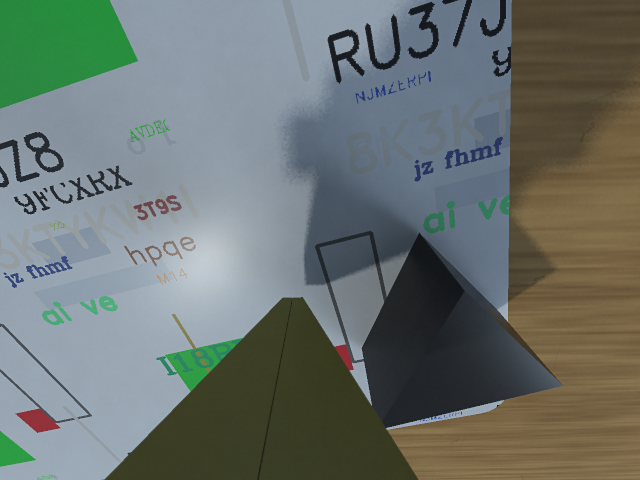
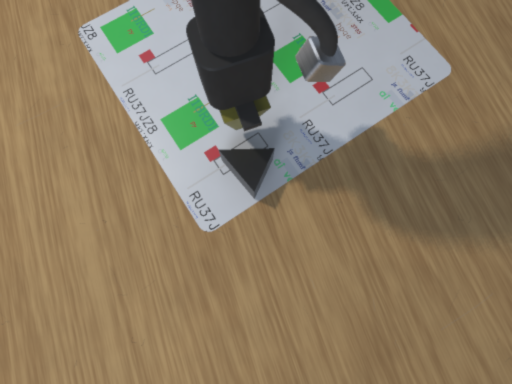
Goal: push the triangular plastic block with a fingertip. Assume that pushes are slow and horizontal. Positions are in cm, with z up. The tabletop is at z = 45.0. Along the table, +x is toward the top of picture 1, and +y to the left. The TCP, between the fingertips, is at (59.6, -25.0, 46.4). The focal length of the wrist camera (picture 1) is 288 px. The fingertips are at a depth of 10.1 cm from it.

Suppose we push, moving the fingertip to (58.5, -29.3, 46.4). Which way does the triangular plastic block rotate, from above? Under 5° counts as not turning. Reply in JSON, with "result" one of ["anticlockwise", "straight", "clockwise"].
{"result": "anticlockwise"}
